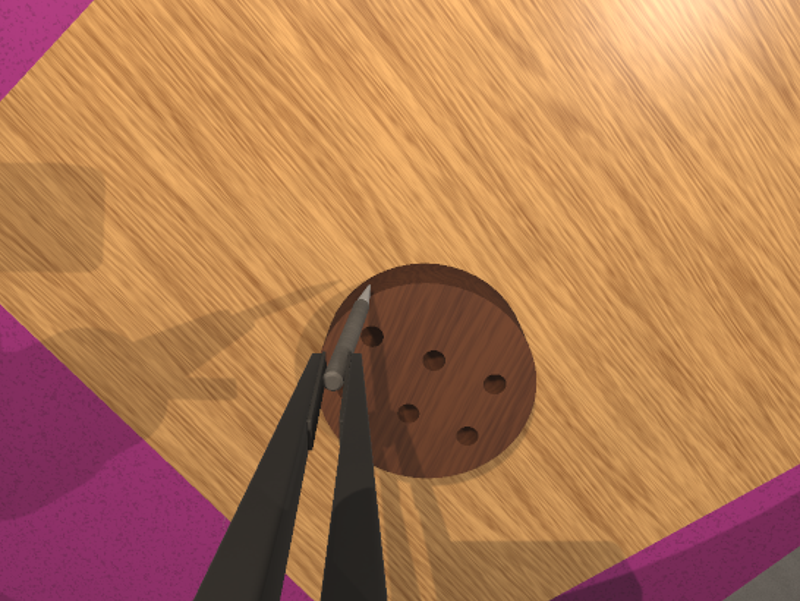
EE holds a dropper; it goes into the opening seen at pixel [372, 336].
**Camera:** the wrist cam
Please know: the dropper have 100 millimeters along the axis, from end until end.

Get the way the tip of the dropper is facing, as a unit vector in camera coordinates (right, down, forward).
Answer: [0.10, -0.26, 0.96]
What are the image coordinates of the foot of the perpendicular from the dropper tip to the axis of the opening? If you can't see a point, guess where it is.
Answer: (371, 337)
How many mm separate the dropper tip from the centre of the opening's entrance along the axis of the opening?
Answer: 1.6 mm
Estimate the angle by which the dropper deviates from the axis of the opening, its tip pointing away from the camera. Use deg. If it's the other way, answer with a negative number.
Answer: 1.5
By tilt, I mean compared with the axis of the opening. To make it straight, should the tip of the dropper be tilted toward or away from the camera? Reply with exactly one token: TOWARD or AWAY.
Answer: TOWARD
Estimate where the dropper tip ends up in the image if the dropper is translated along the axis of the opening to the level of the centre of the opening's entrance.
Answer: (369, 284)
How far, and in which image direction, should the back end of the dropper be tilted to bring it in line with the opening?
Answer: 2.7° to the right
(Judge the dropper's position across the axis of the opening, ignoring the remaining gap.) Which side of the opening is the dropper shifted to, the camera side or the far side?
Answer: The camera side, 27.7 mm.
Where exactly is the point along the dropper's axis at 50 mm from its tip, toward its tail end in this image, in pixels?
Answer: (354, 324)
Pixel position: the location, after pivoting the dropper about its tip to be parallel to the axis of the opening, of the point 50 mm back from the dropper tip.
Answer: (359, 328)
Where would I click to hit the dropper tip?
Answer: (369, 285)
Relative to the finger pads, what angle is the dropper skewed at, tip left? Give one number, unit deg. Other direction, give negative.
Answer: -5.6
